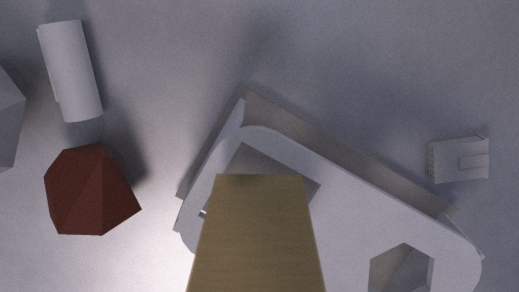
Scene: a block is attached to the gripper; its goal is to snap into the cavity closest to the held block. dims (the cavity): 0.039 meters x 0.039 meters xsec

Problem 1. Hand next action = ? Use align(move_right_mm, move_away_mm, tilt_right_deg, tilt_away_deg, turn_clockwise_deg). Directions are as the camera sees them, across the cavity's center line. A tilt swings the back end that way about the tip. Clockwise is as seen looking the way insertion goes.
align(0.3, -0.6, 1, -2, 29)
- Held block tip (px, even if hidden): (258, 212)
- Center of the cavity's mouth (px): (259, 200)
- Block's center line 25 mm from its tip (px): (257, 244)
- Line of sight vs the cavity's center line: 24 degrees
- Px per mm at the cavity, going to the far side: 2.1
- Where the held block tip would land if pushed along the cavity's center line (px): (258, 201)
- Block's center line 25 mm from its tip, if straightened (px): (259, 242)
